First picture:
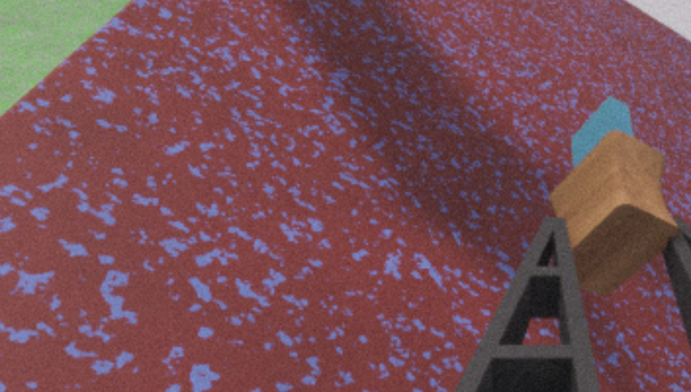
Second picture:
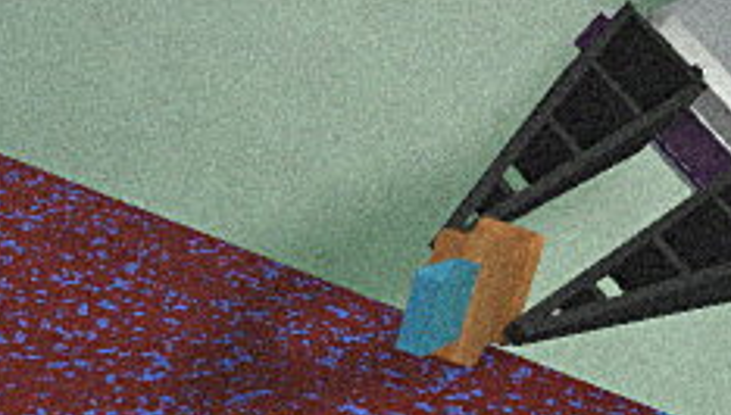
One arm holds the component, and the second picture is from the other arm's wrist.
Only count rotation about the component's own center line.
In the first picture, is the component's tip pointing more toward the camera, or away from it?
Away

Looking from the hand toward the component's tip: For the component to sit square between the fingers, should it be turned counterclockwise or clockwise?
Counterclockwise

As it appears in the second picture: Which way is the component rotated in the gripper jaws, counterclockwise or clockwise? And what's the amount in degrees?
Counterclockwise, 32 degrees

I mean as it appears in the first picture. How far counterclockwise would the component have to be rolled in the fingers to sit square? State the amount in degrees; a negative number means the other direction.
32

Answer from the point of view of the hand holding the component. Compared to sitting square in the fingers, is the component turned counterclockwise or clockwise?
Clockwise
